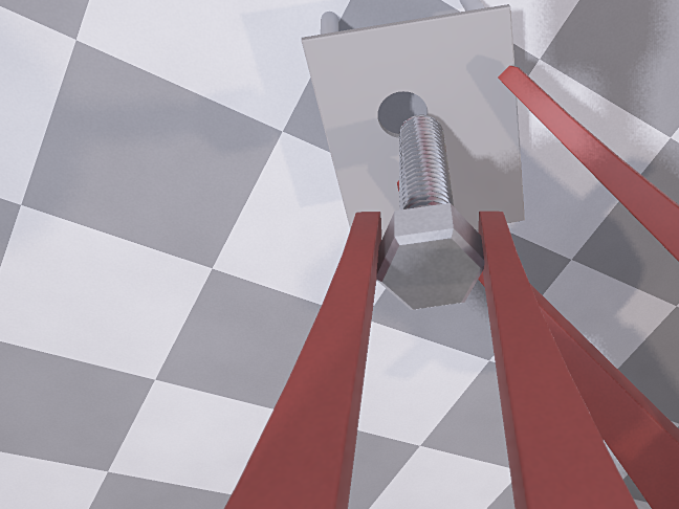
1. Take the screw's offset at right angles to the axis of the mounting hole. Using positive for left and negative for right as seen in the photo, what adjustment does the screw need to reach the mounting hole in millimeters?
+3 mm

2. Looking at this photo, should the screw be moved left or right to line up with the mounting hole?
It should be moved left.

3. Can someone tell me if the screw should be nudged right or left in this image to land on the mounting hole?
It should be nudged left.

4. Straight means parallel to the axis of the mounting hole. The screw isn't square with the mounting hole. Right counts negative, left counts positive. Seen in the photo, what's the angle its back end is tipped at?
5°

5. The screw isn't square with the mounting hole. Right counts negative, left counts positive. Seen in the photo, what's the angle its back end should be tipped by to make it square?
-5°

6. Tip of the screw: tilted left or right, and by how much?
Right by 5°

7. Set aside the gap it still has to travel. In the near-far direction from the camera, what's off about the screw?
It's too far from the camera.

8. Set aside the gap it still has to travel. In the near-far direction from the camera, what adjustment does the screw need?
Move it nearer the camera.

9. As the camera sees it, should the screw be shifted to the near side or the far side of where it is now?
the near side
